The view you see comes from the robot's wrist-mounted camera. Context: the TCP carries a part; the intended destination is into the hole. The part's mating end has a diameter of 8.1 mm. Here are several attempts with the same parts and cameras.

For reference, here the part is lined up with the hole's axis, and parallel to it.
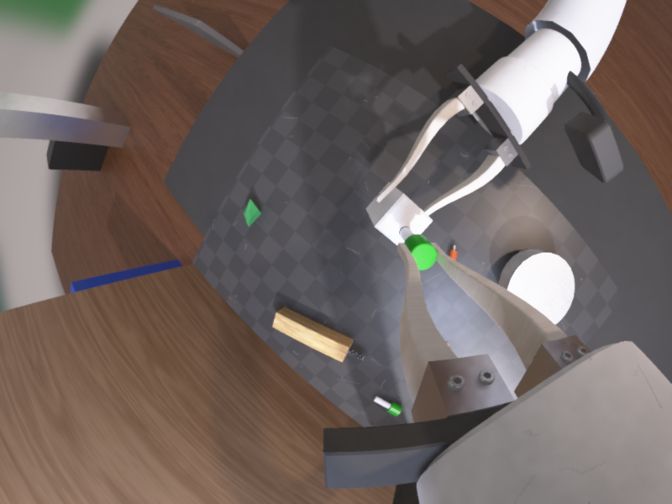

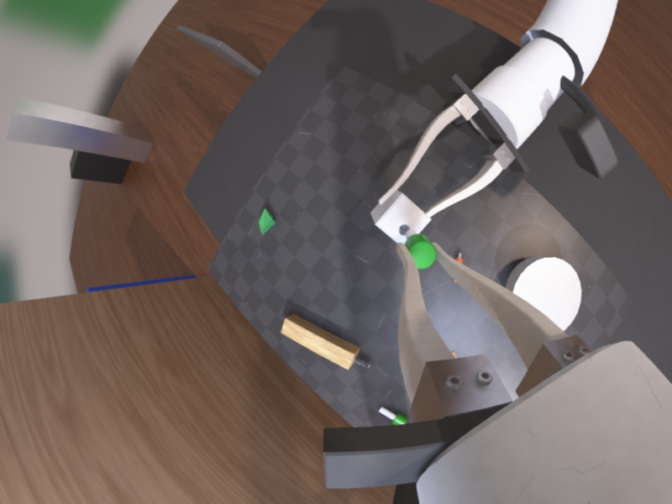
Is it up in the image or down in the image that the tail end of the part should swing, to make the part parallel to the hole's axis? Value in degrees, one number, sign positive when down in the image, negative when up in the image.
-2

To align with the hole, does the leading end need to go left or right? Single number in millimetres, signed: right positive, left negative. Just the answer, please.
-2.7
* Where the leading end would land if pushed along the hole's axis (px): (407, 231)
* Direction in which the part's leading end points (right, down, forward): [0.11, -0.33, 0.94]

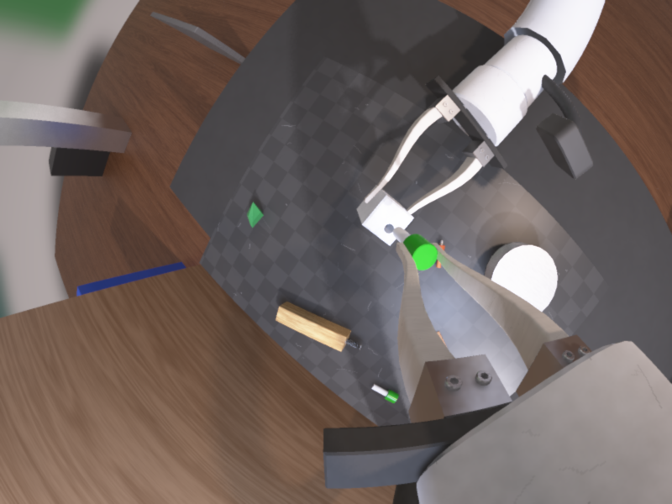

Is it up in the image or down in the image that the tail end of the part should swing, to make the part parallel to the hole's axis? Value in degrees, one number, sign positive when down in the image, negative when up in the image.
-1
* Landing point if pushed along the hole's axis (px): (389, 219)
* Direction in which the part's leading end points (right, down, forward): [-0.18, -0.41, 0.90]

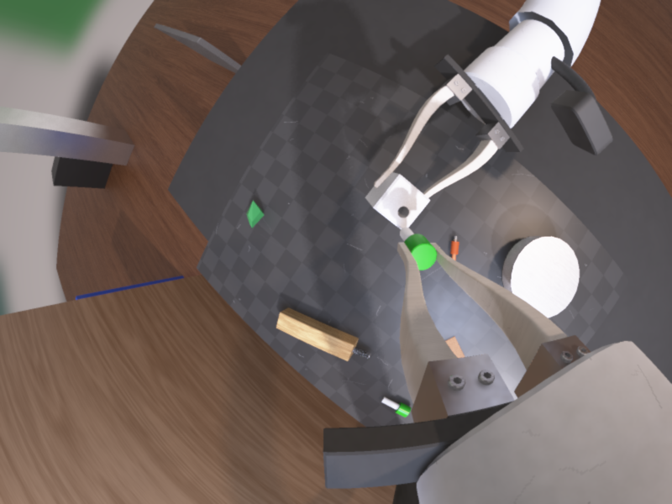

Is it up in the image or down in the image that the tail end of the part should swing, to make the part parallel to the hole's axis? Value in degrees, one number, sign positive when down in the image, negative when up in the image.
-4
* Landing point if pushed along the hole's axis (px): (402, 229)
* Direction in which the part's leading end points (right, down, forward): [-0.01, -0.40, 0.92]

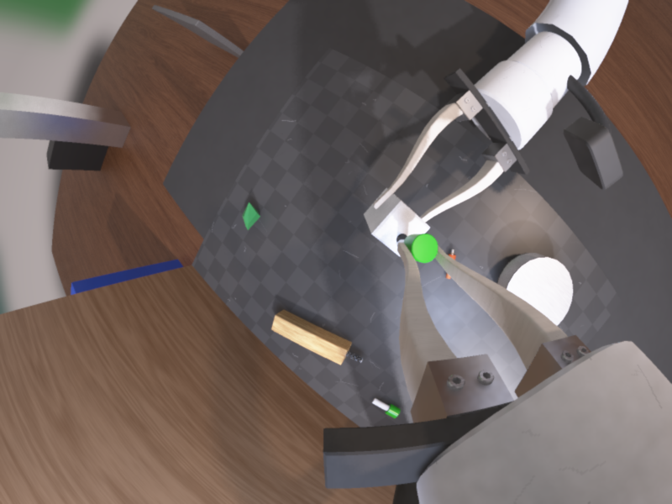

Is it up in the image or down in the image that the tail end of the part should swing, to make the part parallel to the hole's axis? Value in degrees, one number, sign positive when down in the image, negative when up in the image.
+20

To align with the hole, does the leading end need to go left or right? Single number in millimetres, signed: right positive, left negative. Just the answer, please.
0.0
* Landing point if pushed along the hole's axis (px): (401, 244)
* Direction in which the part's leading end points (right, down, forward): [-0.08, -0.06, 1.00]

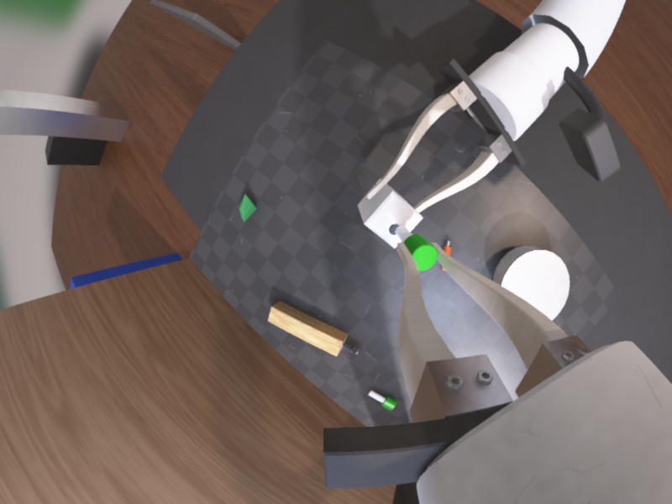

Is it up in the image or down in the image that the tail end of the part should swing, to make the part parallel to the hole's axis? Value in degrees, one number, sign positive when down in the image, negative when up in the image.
-1

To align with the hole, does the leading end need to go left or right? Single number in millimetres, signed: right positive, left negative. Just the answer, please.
-3.7
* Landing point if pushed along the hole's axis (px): (399, 229)
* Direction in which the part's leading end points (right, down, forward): [-0.12, -0.44, 0.89]
